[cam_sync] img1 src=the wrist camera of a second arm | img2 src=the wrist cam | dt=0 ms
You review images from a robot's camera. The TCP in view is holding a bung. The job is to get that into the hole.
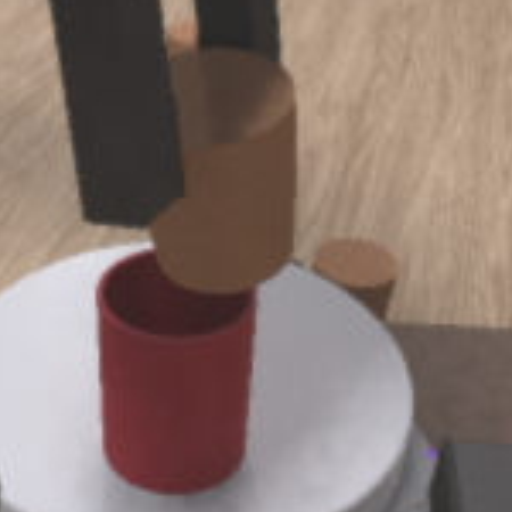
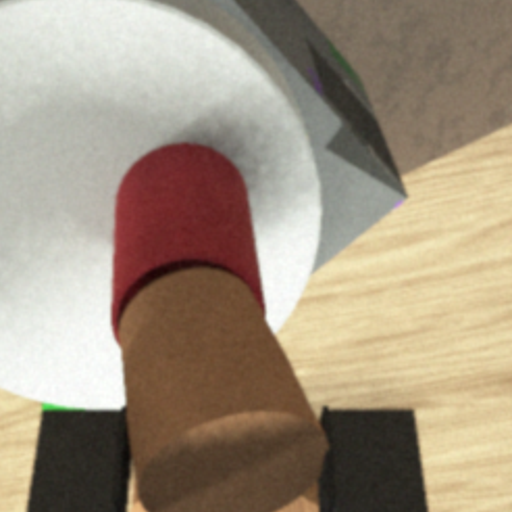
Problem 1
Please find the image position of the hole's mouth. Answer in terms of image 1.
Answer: (176, 291)
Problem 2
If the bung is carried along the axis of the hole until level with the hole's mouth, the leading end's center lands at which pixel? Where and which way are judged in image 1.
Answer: (222, 303)
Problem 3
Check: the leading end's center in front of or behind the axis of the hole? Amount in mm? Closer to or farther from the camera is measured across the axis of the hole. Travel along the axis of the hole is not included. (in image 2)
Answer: 9.0 mm in front
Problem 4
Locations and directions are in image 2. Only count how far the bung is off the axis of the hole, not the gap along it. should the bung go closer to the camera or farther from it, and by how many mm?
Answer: farther from the camera, 9.0 mm
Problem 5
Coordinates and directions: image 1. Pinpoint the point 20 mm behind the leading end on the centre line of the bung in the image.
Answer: (212, 155)
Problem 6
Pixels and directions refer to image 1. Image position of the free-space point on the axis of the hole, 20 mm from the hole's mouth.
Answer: (178, 198)
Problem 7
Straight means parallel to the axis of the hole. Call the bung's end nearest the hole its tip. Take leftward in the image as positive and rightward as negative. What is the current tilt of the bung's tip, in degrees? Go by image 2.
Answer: 10°
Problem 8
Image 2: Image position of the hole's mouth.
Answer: (188, 321)
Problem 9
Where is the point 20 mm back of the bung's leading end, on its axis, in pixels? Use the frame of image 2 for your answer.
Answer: (214, 415)
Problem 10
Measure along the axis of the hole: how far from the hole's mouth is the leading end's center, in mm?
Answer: 12.5 mm
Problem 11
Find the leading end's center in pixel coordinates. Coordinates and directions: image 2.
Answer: (188, 326)
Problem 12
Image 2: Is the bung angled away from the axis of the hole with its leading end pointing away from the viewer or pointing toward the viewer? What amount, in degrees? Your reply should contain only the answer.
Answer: 5° toward
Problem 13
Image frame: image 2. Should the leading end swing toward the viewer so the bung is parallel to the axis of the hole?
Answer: no
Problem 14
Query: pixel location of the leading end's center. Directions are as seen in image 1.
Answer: (225, 246)
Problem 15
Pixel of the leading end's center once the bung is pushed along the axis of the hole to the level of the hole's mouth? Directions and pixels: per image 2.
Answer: (185, 281)
